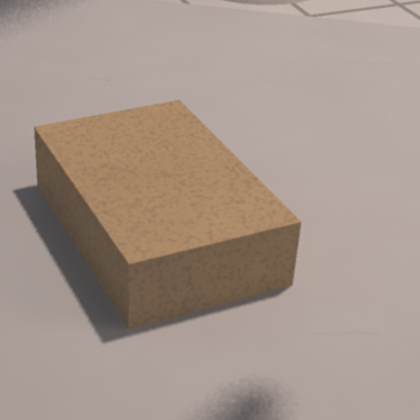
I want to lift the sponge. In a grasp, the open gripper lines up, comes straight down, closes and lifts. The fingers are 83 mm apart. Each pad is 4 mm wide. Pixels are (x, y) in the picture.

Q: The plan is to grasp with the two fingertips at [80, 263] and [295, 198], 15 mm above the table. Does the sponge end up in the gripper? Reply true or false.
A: true
